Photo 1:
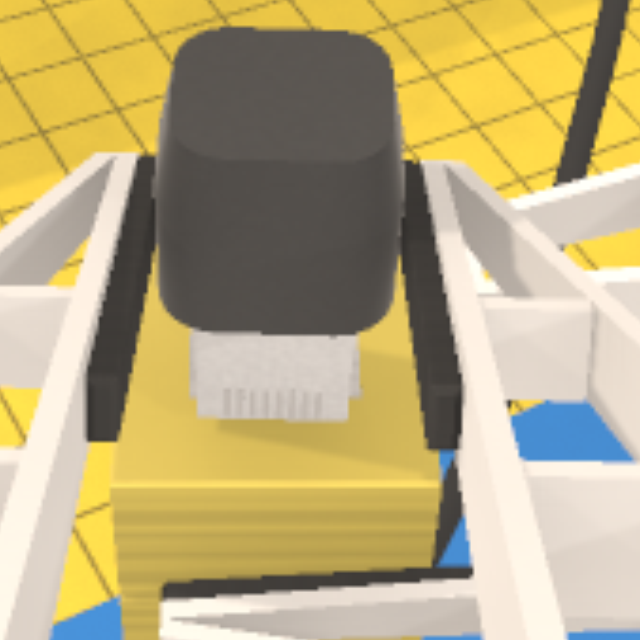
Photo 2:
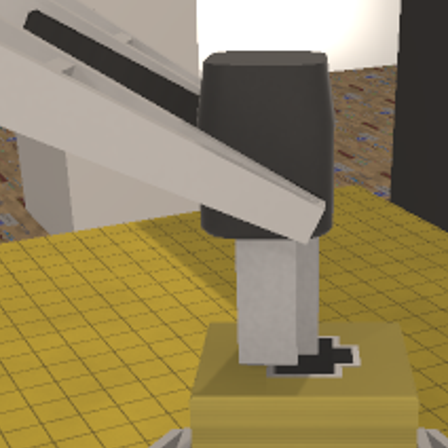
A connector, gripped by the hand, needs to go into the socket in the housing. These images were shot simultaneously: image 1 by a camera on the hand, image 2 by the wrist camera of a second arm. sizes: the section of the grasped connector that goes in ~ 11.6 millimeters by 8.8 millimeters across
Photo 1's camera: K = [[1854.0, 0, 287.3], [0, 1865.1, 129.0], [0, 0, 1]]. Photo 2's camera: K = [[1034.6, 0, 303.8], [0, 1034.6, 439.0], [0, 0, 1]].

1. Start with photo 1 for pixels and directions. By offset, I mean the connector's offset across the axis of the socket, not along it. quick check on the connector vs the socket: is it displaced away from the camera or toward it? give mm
toward the camera, 3.9 mm

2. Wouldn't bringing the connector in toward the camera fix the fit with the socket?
No

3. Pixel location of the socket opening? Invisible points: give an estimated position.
(274, 354)

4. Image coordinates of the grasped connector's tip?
(272, 386)

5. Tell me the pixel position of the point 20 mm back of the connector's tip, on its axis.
(278, 215)

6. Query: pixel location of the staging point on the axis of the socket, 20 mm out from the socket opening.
(277, 184)

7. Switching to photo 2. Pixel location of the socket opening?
(304, 355)

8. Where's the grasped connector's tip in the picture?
(271, 347)

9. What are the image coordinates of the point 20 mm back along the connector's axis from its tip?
(268, 175)

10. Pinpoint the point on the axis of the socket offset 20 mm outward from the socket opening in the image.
(304, 184)

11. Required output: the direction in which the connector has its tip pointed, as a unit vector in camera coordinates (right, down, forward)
[0.00, 0.90, 0.44]

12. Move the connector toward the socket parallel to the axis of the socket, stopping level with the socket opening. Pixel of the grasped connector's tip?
(271, 355)

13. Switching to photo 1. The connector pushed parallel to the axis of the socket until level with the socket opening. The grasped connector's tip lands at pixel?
(272, 393)
